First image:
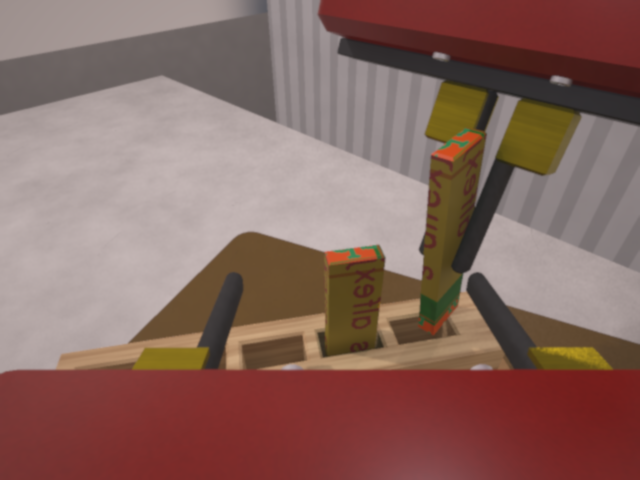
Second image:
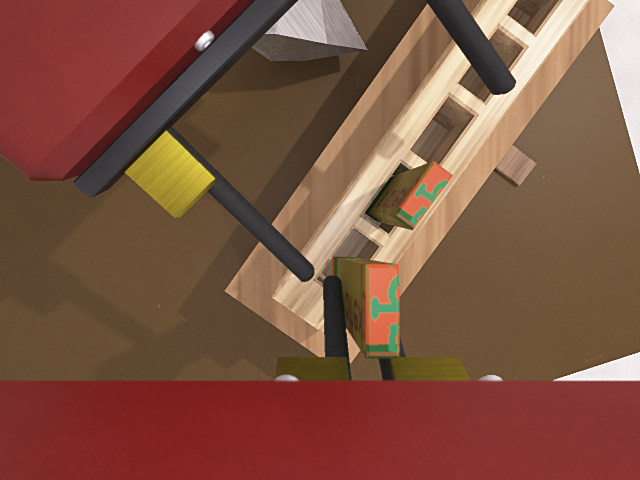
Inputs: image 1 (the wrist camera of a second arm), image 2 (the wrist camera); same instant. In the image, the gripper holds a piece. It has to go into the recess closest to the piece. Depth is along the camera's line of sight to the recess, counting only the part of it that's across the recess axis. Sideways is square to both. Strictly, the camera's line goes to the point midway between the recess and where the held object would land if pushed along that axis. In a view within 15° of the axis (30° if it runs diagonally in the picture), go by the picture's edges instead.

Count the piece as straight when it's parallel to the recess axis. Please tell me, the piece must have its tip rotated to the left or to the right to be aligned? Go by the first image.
To the left.
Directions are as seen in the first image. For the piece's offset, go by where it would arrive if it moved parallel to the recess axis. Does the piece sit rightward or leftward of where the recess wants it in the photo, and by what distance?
Rightward, 5 mm
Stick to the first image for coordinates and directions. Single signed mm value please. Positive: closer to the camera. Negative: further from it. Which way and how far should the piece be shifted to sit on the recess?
5
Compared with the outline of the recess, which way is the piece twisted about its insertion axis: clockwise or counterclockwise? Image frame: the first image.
It's twisted counterclockwise.
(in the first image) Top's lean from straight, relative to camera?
4° toward the camera.
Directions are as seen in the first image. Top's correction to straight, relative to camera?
4° away from the camera.
